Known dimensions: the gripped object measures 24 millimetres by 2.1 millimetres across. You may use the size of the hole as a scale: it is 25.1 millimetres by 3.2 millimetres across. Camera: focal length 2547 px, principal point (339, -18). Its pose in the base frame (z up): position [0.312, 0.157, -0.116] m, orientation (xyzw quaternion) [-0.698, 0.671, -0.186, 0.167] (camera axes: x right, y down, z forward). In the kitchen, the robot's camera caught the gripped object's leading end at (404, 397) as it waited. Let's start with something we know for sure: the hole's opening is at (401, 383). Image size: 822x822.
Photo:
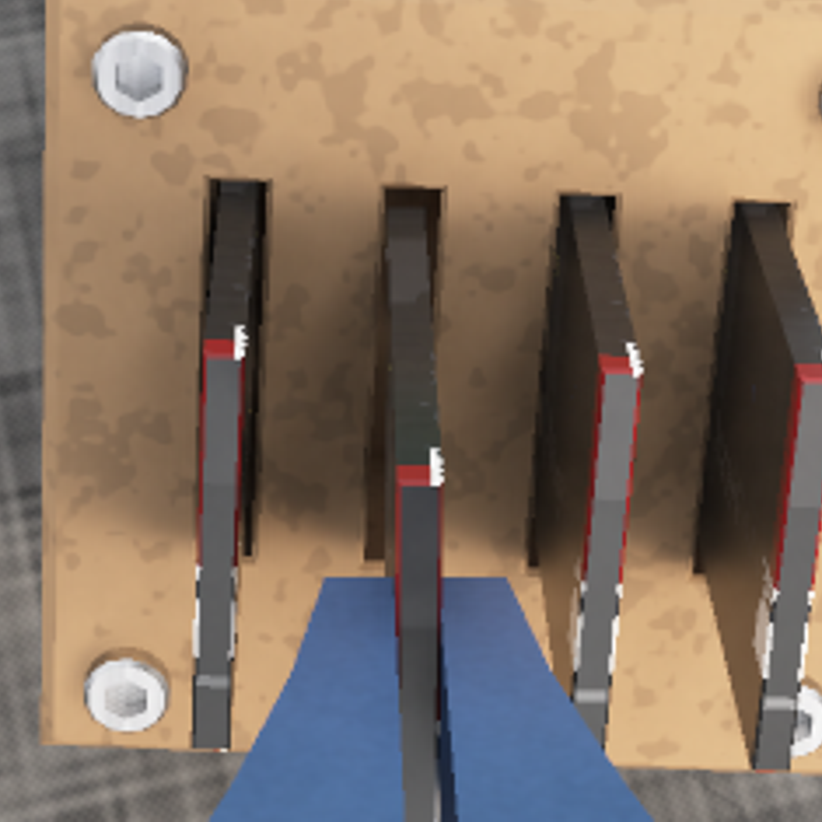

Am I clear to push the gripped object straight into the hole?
Not yet. Tilt the gripped object's back end 3° to the far side, pivoting on its leading end. Roll it 3° clockwise, as seen from its back end. Then slide it straight in.
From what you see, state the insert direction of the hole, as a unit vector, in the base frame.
[0.76, 0.00, -0.65]
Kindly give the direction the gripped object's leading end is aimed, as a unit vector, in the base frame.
[0.73, -0.01, -0.69]
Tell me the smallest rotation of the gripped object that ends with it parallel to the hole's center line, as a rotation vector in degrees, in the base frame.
[0, -3, 0]
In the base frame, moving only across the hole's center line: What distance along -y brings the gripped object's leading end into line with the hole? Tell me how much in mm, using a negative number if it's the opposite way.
-0.1
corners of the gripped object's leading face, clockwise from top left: (387, 207), (424, 207), (420, 578), (384, 578)
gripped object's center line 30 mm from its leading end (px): (416, 688)
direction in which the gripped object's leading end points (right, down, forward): [0.00, -0.30, 0.95]
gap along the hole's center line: 1.6 mm
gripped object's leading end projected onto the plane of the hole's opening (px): (403, 383)
